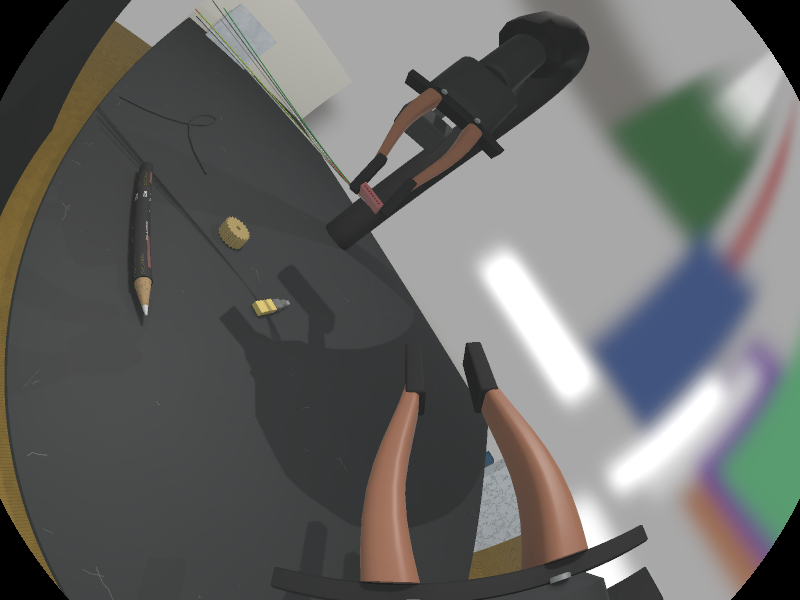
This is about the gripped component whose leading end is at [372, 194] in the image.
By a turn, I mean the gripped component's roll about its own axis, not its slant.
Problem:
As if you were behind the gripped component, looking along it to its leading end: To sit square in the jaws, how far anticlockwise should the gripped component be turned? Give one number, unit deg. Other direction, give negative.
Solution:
-13

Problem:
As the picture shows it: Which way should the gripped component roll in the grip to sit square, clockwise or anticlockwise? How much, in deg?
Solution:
anticlockwise, 13 deg

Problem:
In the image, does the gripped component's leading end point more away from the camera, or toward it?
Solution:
toward

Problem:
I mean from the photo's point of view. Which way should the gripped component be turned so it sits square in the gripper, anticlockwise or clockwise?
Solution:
anticlockwise
